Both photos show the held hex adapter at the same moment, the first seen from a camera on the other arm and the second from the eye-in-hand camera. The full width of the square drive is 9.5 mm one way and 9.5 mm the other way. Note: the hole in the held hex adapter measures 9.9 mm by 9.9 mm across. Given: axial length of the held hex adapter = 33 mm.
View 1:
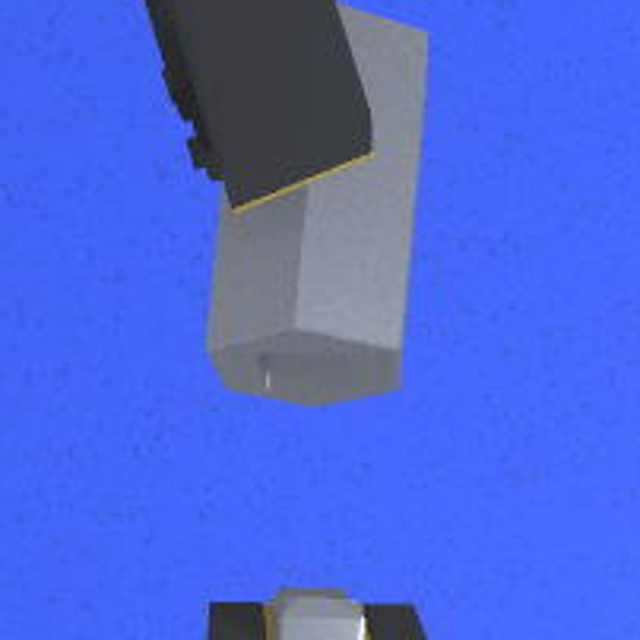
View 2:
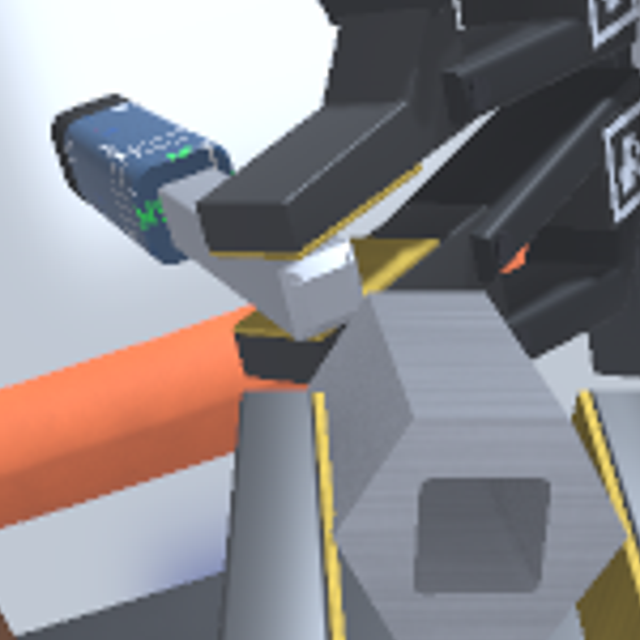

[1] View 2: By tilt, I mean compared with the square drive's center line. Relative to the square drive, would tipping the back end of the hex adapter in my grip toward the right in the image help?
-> Yes
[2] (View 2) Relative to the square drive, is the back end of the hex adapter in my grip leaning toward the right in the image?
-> No
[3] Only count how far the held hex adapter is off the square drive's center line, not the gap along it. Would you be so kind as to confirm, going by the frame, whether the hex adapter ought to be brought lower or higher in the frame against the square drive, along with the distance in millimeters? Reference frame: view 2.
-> Higher, 2.7 mm
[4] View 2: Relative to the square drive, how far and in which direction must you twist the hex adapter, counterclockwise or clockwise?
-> Twist it 16.0° counterclockwise.
